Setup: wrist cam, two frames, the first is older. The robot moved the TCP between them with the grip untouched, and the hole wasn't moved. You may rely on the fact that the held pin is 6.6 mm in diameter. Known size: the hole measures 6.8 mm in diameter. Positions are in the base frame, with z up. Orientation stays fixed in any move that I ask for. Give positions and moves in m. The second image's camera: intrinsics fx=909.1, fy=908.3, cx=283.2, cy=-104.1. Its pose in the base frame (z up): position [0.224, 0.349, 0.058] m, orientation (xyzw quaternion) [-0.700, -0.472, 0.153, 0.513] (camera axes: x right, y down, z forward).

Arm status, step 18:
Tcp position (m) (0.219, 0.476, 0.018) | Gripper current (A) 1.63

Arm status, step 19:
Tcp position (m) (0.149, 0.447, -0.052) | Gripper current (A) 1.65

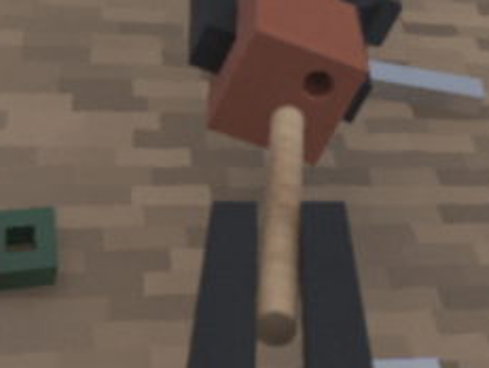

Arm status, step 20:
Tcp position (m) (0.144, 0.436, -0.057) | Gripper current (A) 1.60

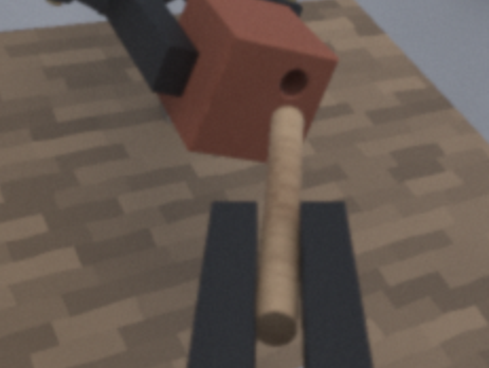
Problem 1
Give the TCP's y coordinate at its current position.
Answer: 0.436

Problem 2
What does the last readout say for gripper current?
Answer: 1.60 A

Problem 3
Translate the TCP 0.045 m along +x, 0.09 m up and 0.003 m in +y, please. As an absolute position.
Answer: (0.189, 0.439, 0.033)
